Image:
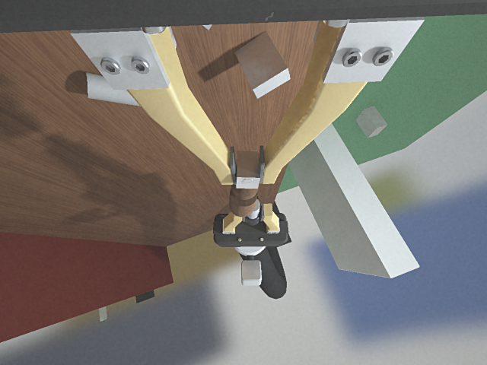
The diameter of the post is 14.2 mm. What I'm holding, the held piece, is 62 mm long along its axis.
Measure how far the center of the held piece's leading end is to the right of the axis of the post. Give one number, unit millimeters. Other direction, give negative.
-10.5

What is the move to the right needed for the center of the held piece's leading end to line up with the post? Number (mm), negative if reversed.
+10.5

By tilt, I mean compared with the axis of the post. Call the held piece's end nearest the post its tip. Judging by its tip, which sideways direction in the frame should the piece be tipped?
Right

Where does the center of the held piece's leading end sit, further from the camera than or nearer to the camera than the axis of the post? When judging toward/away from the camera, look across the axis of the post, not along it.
Nearer

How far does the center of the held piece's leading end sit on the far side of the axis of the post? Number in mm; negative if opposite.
-3.8

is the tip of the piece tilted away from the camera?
no

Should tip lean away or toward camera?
away
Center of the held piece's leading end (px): (241, 205)
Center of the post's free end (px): (252, 204)
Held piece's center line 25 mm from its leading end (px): (243, 191)
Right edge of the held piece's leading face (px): (254, 205)
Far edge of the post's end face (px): (252, 197)

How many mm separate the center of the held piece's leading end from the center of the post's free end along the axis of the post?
Unclear at this size: about 0 to 21 mm. A closer look would help.
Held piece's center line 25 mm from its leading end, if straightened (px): (240, 196)
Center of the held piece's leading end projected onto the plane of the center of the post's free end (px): (242, 208)
